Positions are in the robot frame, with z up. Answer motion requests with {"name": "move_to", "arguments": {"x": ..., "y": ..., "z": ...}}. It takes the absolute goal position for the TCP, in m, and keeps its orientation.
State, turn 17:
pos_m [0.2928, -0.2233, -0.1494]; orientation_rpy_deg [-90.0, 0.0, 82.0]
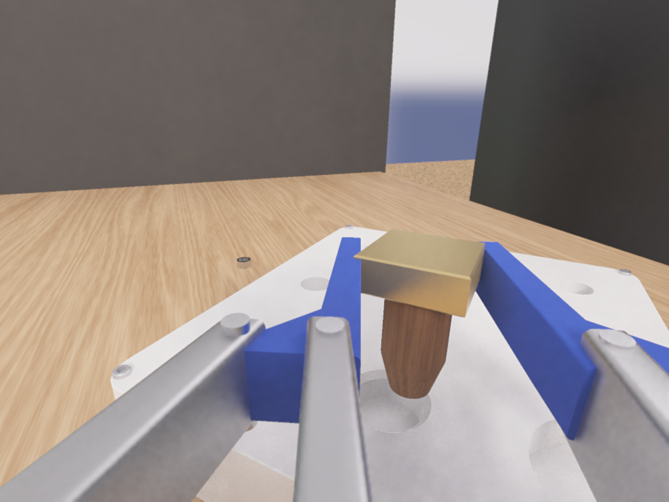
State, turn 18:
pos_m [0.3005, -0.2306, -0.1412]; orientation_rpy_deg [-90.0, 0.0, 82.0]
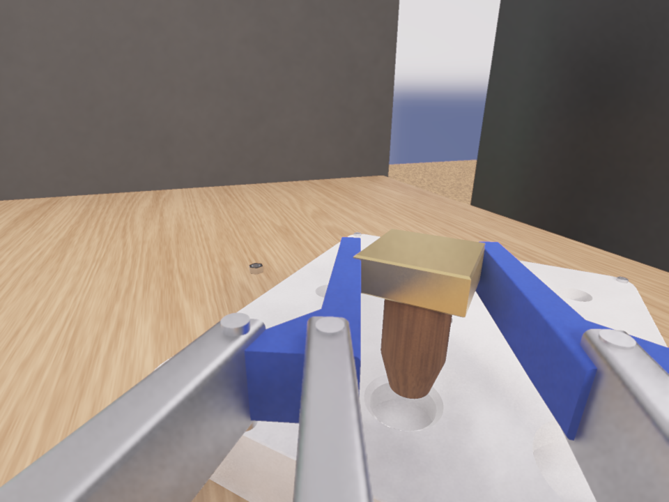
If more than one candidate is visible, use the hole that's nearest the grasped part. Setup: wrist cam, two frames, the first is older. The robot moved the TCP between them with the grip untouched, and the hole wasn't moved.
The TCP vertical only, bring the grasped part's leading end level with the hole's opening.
{"name": "move_to", "arguments": {"x": 0.3005, "y": -0.2306, "z": -0.1535}}
